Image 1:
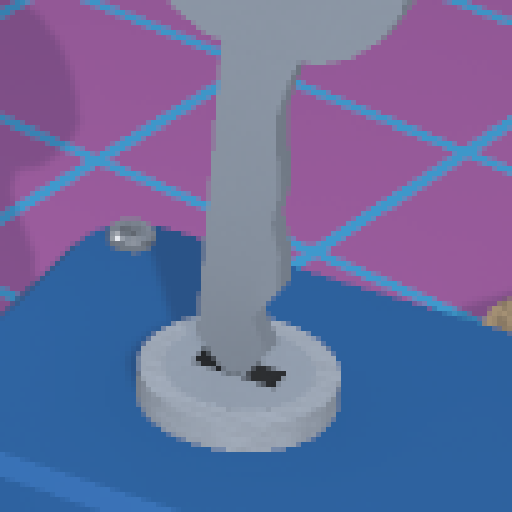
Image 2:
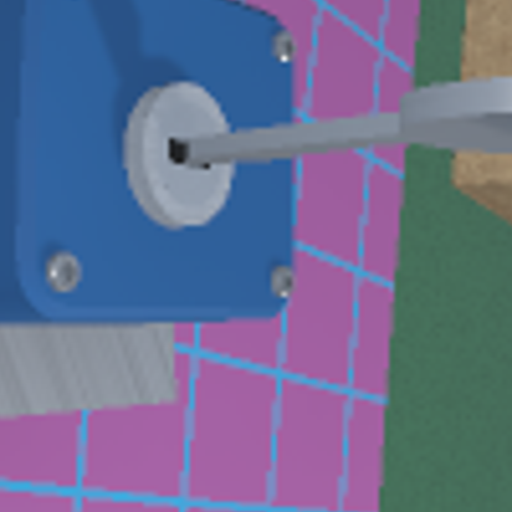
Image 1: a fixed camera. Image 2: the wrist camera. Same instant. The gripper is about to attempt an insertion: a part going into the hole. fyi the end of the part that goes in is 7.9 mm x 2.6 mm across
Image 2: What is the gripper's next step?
It's lined up and straight, so slide it straight in.

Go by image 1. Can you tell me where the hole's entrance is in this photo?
(239, 368)

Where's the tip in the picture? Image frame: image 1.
(239, 366)

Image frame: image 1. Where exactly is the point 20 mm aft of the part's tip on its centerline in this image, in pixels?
(256, 178)

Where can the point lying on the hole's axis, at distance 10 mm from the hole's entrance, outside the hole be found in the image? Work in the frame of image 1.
(248, 275)

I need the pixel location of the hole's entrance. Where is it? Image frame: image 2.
(190, 153)

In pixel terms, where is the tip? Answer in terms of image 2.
(190, 154)

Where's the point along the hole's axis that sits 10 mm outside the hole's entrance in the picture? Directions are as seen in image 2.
(251, 146)

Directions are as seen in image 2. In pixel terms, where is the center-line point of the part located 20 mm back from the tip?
(319, 138)

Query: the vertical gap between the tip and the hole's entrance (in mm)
0 mm

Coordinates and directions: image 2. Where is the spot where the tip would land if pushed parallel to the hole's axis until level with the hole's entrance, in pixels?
(190, 154)

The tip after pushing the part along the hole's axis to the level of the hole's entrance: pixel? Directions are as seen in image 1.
(238, 368)
